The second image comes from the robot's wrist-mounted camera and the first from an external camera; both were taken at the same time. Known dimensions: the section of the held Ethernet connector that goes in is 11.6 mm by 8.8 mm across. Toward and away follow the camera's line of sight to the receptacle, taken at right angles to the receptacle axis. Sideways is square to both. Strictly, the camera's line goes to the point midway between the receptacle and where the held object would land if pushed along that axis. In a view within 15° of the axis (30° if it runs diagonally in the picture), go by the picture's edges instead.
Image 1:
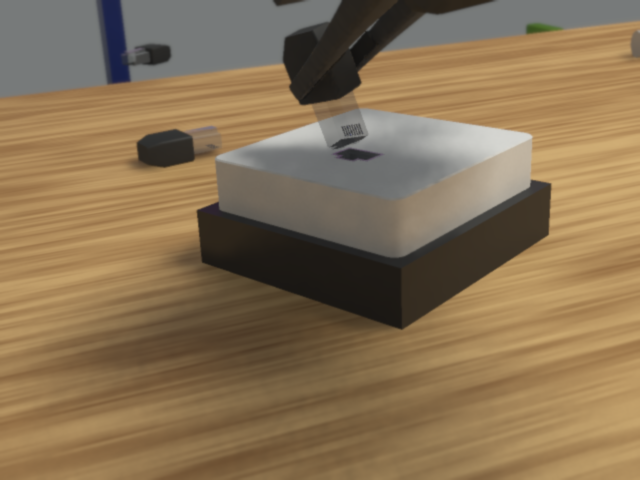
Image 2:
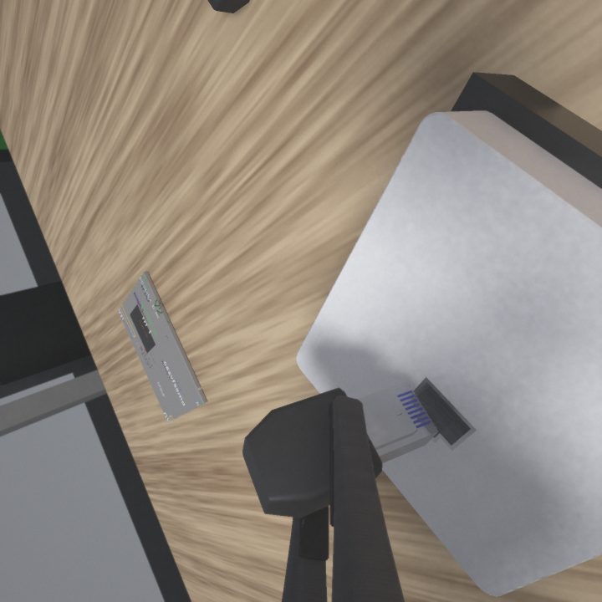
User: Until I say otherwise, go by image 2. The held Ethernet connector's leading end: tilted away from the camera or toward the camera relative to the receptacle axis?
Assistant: toward
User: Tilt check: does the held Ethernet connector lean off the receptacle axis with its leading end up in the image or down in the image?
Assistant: down
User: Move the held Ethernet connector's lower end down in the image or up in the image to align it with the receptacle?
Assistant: down
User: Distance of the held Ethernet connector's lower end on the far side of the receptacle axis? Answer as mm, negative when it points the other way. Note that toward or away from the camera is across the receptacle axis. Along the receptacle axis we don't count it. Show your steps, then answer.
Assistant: Image 2: leading end at (417, 412), receptacle at (439, 413)
Image 1: leading end at (348, 141), receptacle at (357, 154)
Let g be the gap along the axis, d the offset away from image 2's camera, and s the offset downward in image 2
s ≈ -2.8 mm
In image 2 it looks 3.3 mm out along the axis: 0.68 g + 0.73 d + 0.01 s = 3.3
In image 1 it looks 4.0 mm out along the axis: 0.96 g - 0.21 d - 0.2 s = 4.0
Solving: g = 3.8 mm, d = 1.0 mm
Final answer: 1.0
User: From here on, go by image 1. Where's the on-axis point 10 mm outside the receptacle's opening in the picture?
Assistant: (356, 122)
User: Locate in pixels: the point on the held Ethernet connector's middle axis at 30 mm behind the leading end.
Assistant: (313, 47)
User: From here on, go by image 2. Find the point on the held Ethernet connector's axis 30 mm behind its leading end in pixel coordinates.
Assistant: (283, 464)
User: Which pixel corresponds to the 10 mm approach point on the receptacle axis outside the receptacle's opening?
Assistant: (411, 436)
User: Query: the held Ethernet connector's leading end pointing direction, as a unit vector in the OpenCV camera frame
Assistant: [0.90, -0.22, 0.38]
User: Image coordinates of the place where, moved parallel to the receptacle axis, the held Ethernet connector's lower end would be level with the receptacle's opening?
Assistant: (427, 405)
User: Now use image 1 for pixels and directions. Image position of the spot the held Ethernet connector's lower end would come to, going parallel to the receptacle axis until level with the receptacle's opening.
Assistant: (348, 153)
